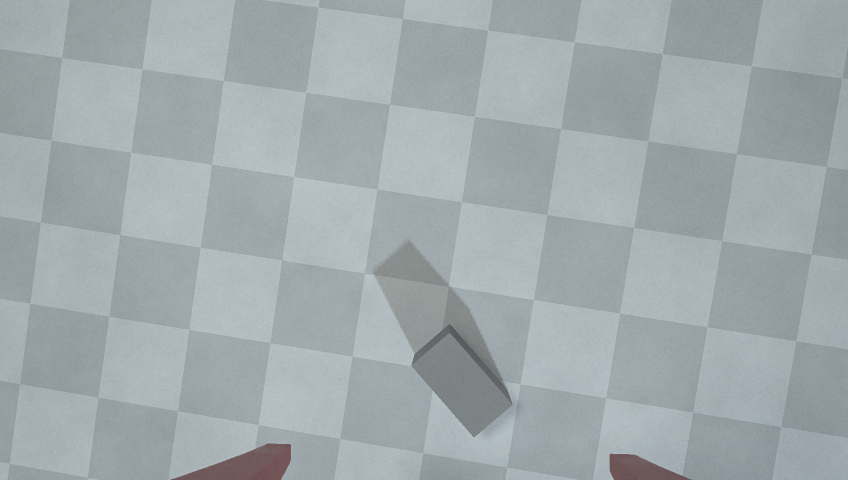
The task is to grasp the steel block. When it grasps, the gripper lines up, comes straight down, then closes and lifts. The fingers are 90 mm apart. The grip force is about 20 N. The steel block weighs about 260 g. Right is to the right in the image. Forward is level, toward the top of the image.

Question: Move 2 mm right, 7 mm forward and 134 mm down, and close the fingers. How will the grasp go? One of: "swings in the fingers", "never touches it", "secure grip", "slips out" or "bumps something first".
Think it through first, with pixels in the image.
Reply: Open fingertips: (368, 334) and (538, 337)
Their height above the table: 17 mm
Way in: clear.
The fingers overlap it by 9 mm from their tips.
They meet a corner or a slope.
That's too steep for friction to hold.
Answer: slips out
